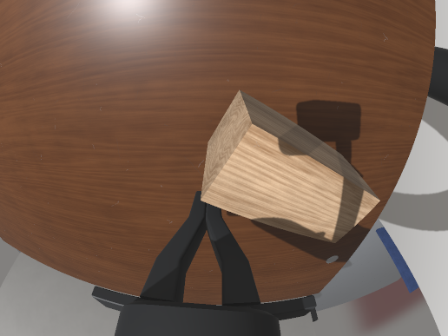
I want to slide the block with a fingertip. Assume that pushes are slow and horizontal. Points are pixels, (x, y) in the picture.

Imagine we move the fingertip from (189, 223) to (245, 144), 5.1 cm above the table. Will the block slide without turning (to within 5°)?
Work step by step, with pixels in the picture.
In the picture, it goes mostly up.
The center of mass is at (293, 171). Projected to the push's height, it's at (302, 188).
The push's line passes left of the center of mass.
Pushing up, left of the center of mass, turns it clockwise.
Answer: No.
